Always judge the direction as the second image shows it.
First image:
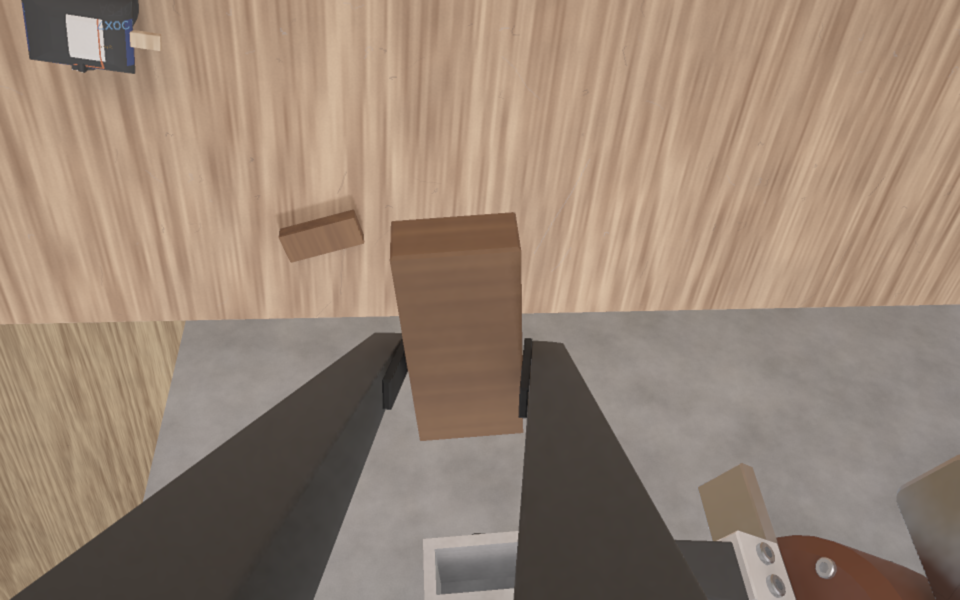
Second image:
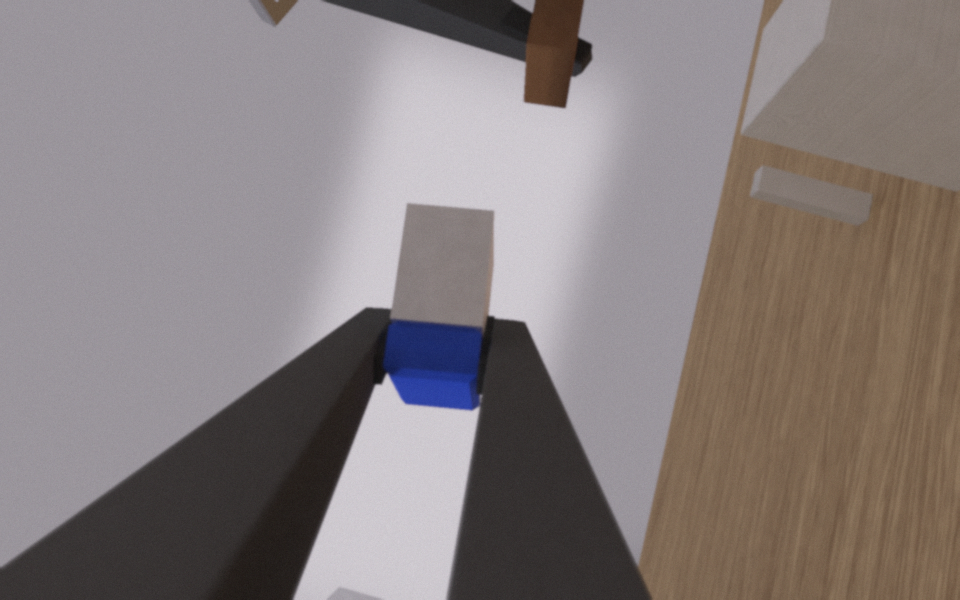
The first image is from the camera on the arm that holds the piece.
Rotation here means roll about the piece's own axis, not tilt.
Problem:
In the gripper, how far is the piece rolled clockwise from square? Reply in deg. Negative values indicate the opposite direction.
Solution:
9
